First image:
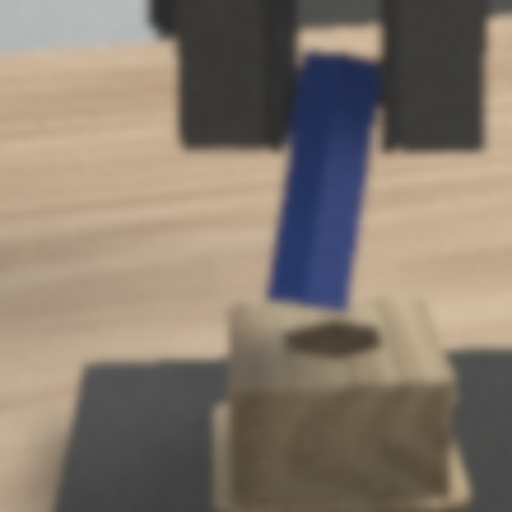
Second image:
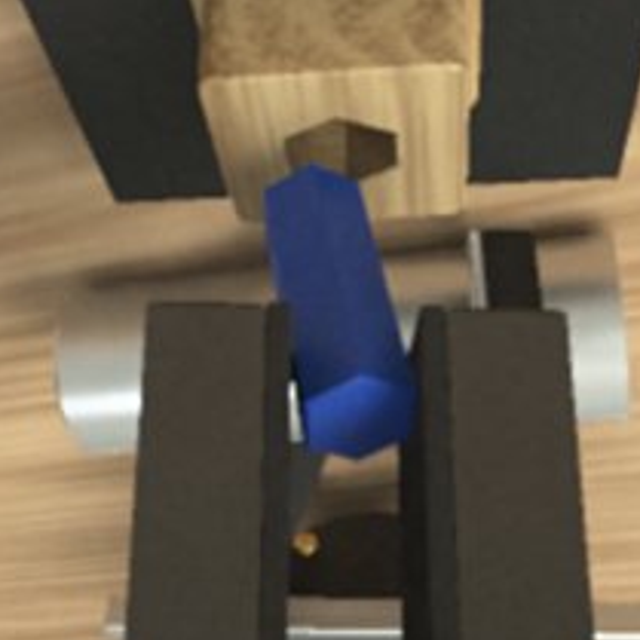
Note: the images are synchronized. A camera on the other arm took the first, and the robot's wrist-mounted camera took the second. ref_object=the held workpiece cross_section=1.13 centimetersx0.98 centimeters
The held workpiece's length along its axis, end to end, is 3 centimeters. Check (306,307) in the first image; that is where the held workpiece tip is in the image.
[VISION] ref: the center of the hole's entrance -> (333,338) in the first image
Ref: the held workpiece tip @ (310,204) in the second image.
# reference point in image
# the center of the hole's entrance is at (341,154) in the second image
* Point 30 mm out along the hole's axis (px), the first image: (331,97)
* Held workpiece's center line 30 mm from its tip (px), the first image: (344,61)
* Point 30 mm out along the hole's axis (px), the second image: (342,427)
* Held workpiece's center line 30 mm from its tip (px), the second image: (359,419)
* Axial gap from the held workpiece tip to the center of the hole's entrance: 4.8 mm
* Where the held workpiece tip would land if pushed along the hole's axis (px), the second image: (310,165)
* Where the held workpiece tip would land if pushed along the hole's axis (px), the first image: (307,344)
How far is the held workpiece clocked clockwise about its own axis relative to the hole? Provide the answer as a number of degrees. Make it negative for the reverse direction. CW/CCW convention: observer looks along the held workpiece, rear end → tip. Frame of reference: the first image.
+7.7
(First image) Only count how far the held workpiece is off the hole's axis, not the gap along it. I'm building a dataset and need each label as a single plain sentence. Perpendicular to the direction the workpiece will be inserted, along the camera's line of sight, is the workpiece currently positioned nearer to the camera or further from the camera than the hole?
It is positioned nearer to the camera.
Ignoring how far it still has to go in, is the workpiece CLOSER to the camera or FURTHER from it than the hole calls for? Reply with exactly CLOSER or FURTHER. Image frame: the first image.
CLOSER
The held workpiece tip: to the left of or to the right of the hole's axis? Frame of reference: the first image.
Left
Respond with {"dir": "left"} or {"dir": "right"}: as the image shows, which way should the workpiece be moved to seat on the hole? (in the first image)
{"dir": "right"}
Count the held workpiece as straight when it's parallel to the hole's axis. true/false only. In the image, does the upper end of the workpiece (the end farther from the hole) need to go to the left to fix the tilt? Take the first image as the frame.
true
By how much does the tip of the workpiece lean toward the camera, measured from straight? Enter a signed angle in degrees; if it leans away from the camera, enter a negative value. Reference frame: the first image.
20.7°
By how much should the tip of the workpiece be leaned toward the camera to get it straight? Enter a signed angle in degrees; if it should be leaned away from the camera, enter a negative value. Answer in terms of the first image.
-20.7°
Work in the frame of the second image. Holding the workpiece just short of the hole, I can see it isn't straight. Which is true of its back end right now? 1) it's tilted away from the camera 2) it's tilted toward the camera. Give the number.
2
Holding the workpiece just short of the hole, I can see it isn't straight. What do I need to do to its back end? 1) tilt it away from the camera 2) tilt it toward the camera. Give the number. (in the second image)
1
